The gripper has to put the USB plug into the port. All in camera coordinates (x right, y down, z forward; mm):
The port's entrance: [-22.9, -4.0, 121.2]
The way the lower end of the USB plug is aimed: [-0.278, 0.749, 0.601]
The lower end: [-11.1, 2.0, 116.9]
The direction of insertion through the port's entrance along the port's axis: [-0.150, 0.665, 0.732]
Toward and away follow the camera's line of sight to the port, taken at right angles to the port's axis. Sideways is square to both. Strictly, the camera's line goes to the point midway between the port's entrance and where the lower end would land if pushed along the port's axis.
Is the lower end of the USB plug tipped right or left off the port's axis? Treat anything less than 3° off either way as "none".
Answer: Left
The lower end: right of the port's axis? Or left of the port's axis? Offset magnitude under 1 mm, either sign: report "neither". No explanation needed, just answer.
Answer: Right
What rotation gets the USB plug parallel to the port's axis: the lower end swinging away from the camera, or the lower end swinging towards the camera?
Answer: Away
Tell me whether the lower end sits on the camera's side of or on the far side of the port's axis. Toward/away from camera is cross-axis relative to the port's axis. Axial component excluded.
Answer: Camera's side
